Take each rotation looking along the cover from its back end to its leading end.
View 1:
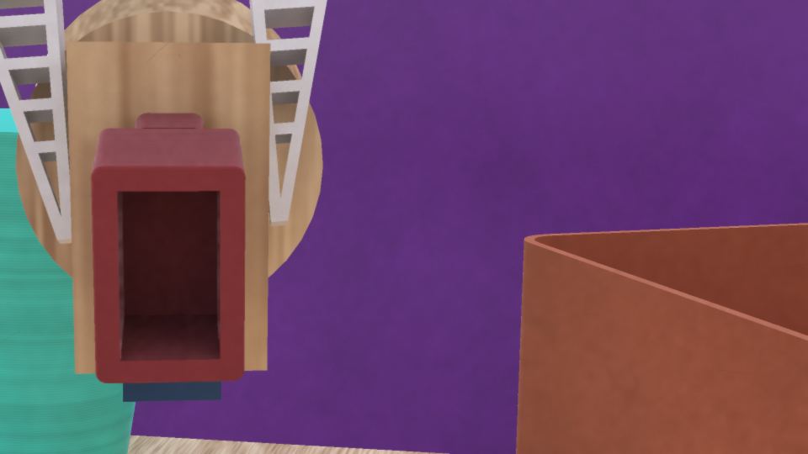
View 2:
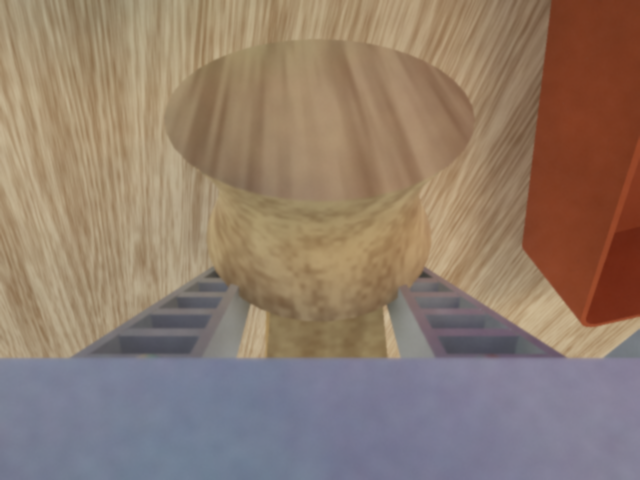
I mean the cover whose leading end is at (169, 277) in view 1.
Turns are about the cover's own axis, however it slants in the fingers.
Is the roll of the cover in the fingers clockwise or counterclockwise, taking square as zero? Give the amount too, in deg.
Counterclockwise, 5°
